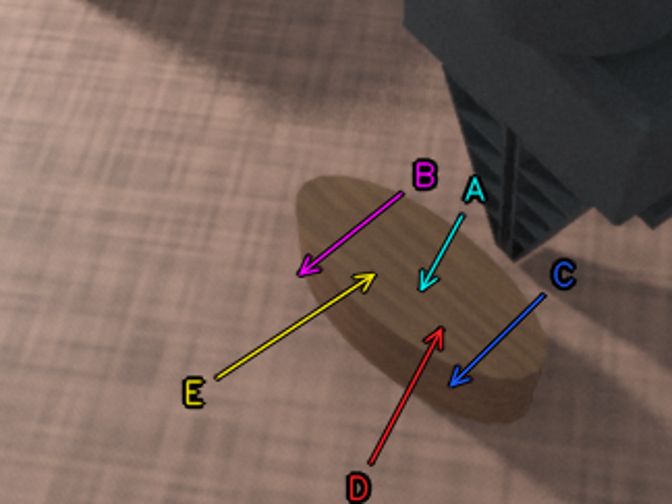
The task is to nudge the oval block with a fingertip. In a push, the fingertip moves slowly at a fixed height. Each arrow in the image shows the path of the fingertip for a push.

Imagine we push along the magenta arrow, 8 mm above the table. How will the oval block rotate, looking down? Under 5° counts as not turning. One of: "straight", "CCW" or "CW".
CCW
